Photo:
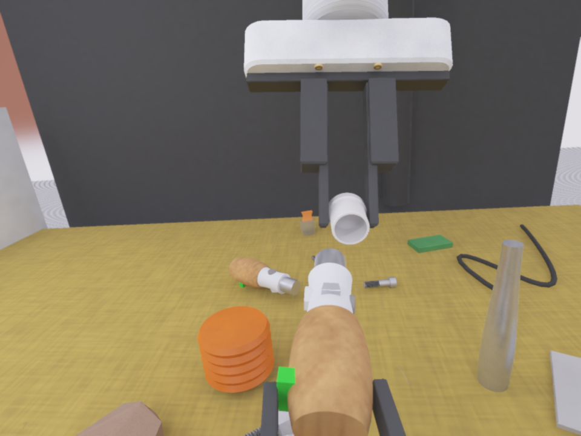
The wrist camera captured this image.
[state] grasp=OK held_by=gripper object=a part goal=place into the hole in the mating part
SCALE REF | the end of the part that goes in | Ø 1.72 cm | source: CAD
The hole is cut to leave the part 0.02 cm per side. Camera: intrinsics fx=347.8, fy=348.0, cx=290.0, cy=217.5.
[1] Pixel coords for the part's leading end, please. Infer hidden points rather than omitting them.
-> (330, 260)
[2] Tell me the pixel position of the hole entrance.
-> (350, 228)
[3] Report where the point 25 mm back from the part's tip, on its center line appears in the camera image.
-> (329, 291)
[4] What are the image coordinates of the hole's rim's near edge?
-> (348, 214)
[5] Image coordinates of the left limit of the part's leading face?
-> (315, 261)
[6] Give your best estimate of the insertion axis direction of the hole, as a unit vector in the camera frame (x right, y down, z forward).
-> [0.03, -0.44, 0.90]
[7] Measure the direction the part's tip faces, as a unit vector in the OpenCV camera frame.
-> [0.10, -0.52, 0.85]
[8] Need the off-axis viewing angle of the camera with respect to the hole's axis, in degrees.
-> 29°
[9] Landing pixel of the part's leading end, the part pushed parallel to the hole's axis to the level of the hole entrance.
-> (329, 257)
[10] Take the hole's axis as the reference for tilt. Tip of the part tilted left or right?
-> Right
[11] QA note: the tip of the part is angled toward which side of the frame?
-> Right
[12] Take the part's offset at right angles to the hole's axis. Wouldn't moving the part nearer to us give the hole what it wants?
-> Yes
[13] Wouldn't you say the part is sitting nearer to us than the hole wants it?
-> No
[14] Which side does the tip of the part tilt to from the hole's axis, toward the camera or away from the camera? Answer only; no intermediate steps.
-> toward
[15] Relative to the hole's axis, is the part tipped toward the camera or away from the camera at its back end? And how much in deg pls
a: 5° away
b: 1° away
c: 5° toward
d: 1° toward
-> a
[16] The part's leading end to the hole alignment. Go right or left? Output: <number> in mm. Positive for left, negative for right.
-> -14
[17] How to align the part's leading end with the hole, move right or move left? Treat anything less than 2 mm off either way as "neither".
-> right
